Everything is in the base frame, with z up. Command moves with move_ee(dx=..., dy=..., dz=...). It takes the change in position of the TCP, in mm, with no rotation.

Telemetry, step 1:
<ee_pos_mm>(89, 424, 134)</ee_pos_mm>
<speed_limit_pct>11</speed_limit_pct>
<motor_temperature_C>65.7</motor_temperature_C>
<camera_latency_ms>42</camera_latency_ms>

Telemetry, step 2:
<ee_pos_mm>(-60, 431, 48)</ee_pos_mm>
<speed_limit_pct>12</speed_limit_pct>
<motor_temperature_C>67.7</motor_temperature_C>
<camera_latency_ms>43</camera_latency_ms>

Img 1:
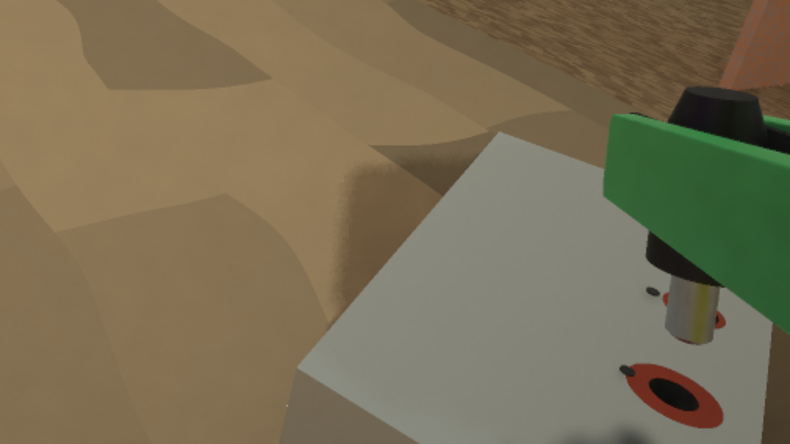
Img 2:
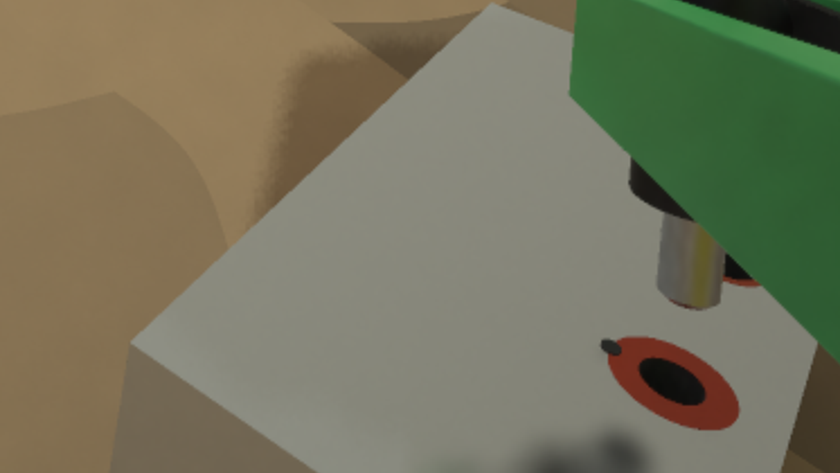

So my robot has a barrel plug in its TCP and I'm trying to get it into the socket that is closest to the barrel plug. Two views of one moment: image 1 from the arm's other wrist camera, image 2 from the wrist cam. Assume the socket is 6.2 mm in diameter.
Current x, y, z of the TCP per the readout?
(-60, 431, 48)
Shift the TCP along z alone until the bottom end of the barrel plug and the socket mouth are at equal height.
move_ee(dx=0, dy=0, dz=-11)
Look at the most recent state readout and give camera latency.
43 ms
